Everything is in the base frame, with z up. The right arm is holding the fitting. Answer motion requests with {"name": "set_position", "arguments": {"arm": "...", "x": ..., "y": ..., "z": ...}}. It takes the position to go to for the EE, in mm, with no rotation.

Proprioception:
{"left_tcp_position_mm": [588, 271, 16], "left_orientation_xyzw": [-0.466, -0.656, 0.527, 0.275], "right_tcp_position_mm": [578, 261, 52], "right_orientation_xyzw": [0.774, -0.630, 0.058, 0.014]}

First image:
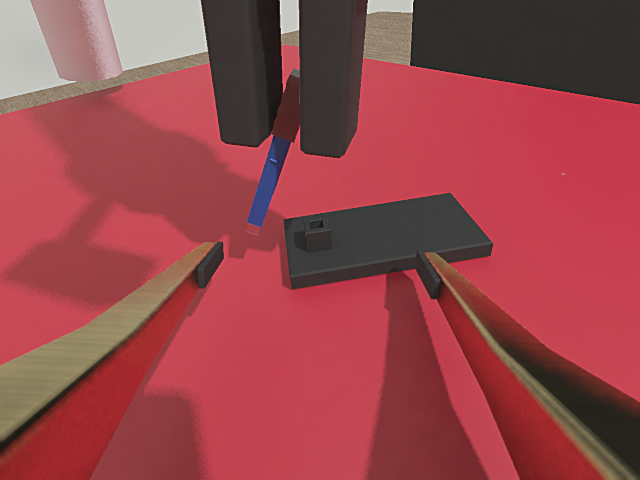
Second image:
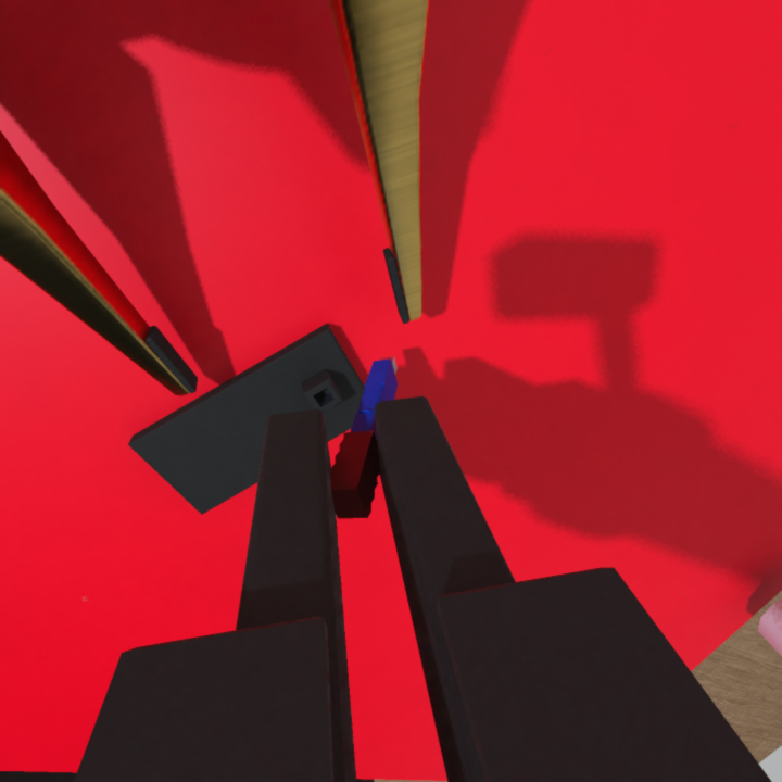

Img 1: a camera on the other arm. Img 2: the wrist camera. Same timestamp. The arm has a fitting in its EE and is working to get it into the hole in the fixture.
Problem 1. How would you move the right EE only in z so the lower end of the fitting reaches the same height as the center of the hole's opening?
{"name": "set_position", "arguments": {"arm": "right", "x": 578, "y": 261, "z": 50}}
